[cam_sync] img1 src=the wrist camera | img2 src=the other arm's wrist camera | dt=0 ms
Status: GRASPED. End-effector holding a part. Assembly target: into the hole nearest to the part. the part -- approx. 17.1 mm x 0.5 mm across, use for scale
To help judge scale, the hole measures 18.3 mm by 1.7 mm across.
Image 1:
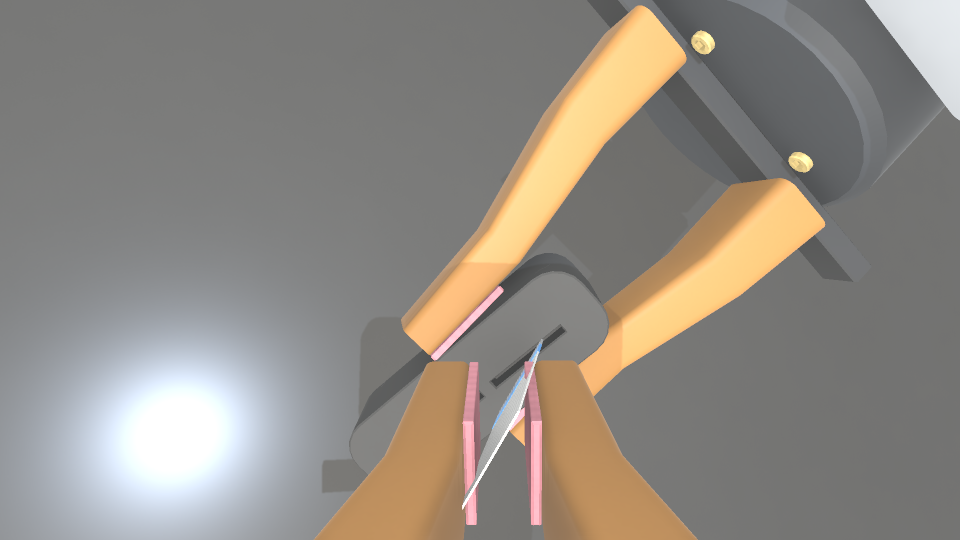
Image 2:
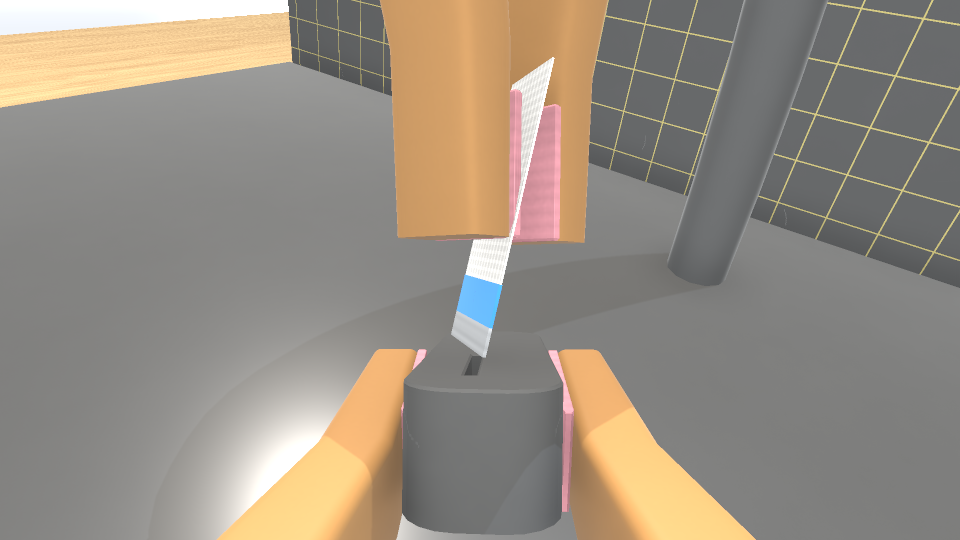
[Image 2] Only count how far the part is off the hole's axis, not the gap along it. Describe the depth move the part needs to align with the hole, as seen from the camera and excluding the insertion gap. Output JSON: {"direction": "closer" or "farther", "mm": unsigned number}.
{"direction": "closer", "mm": 3.1}
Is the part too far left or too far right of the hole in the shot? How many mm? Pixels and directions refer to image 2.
Left, 1.1 mm
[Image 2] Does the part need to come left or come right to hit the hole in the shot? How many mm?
Right, 1.1 mm
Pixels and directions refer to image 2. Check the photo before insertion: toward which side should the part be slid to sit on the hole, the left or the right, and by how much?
The right, 1.1 mm
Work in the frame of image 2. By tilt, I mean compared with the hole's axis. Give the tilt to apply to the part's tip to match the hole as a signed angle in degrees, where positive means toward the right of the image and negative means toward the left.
+12.4°
